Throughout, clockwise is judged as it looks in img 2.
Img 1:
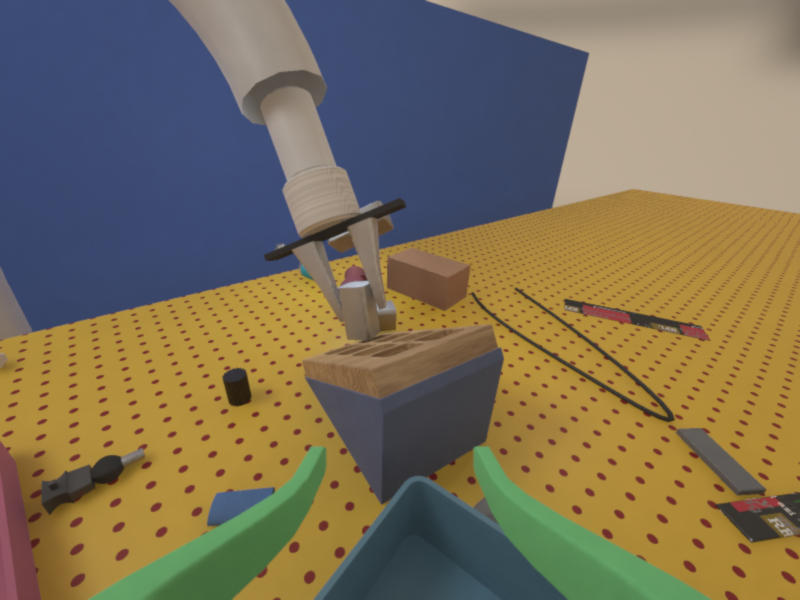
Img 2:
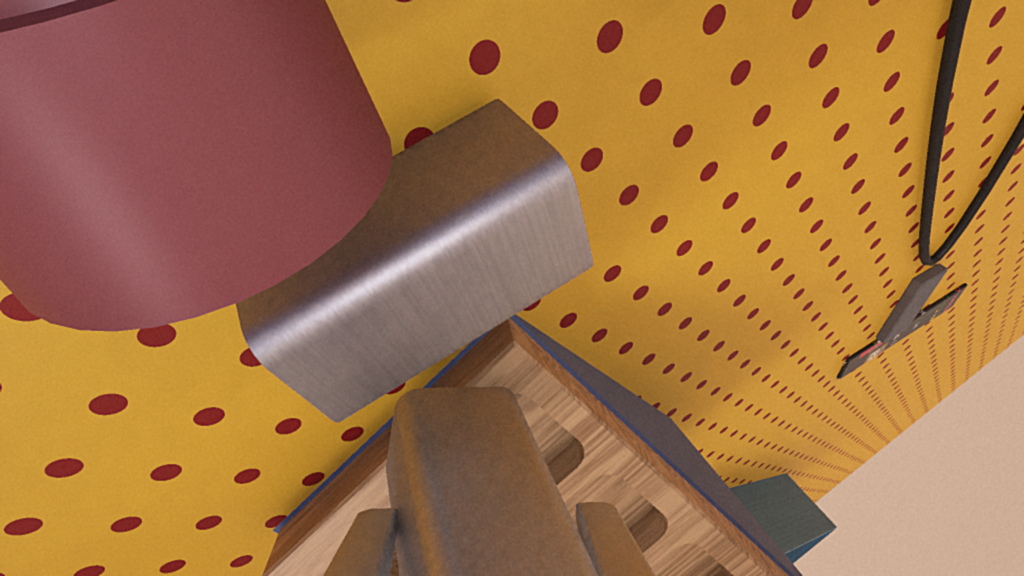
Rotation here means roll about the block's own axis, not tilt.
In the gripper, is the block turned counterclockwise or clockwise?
clockwise

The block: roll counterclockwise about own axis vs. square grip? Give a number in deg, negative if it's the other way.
-11.8
